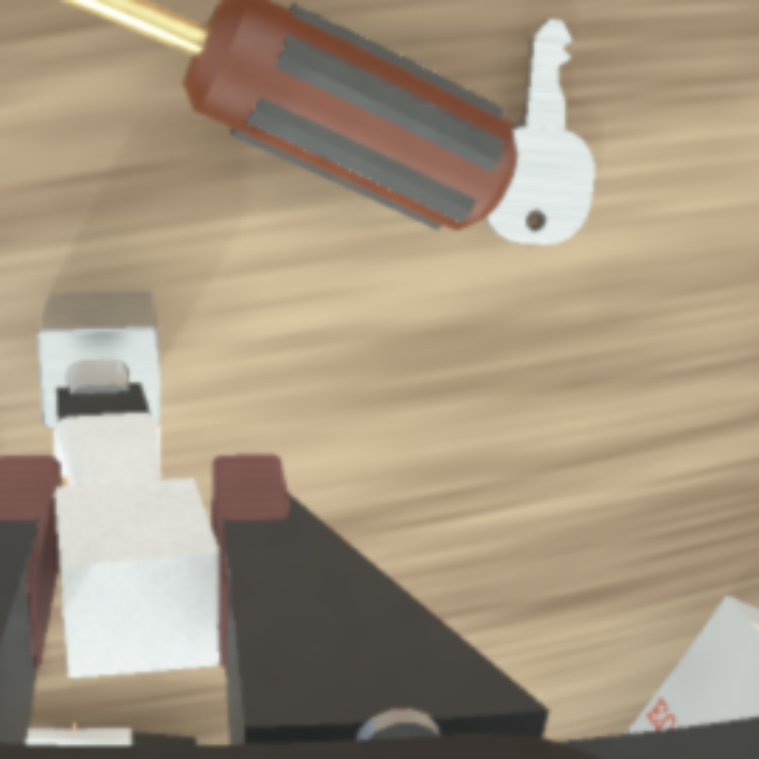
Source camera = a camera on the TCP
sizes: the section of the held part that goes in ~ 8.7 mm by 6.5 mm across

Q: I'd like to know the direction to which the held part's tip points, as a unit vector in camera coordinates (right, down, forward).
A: [-0.13, -0.33, 0.93]
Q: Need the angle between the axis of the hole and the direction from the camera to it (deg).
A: 21
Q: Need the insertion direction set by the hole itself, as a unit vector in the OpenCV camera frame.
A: [-0.04, -0.34, 0.94]
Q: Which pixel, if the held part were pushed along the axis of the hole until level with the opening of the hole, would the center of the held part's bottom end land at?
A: (96, 352)
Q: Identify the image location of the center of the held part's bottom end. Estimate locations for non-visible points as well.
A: (95, 379)
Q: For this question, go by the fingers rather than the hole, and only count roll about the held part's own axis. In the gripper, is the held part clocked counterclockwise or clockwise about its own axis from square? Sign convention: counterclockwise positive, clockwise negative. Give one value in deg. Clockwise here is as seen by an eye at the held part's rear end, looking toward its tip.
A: 0
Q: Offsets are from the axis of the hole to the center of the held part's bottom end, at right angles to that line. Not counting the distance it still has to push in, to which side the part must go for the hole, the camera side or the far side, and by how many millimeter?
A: To the far side, 4 mm.
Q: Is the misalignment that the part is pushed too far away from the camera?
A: No
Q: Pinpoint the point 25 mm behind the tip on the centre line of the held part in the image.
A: (109, 453)
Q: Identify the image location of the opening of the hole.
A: (99, 380)
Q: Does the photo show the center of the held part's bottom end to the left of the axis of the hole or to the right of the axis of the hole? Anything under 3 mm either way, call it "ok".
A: ok
